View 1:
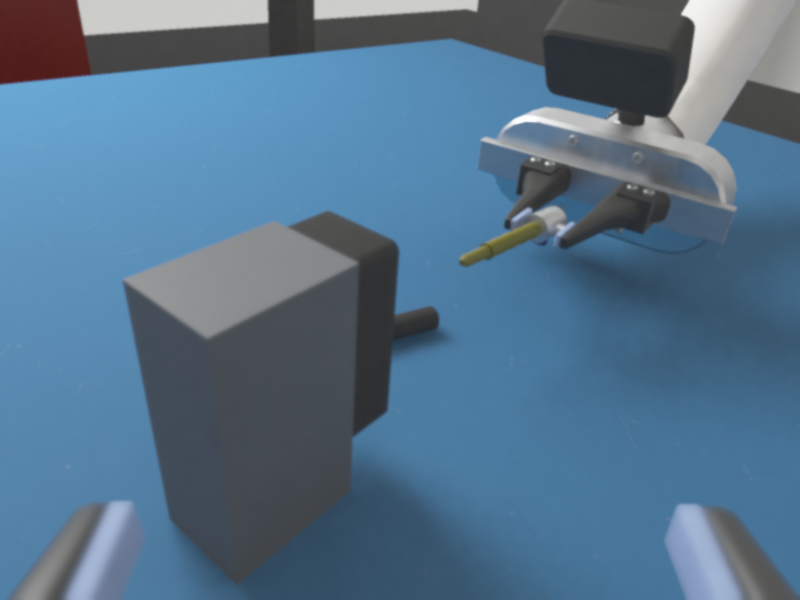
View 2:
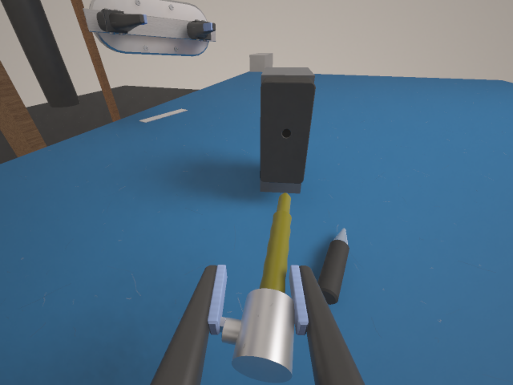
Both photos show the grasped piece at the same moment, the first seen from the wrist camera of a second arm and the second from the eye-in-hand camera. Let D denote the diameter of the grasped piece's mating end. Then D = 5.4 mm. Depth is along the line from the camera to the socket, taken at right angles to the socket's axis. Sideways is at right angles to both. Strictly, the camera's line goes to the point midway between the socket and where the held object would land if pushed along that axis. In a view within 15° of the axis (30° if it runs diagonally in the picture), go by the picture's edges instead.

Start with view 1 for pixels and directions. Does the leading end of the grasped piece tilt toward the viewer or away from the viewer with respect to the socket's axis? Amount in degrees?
away, 3 degrees
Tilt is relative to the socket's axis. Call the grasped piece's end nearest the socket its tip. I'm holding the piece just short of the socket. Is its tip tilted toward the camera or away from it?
Away from the camera.
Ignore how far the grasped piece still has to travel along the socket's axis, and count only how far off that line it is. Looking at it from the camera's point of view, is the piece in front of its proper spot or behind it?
behind
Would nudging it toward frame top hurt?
No
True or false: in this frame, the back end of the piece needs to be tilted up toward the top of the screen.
True
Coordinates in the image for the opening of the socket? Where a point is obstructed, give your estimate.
(355, 306)
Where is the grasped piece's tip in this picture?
(461, 262)
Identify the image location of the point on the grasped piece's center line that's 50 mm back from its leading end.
(533, 229)
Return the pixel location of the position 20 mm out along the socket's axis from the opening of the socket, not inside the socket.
(394, 284)
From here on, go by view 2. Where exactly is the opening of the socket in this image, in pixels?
(286, 133)
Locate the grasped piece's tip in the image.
(285, 195)
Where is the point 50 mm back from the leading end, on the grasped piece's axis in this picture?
(271, 298)
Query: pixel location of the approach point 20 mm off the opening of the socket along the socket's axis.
(286, 145)
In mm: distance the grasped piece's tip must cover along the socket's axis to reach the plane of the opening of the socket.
61.1 mm
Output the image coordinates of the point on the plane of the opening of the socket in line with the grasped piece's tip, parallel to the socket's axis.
(284, 144)
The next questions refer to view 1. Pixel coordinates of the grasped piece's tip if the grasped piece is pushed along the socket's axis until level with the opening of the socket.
(356, 324)
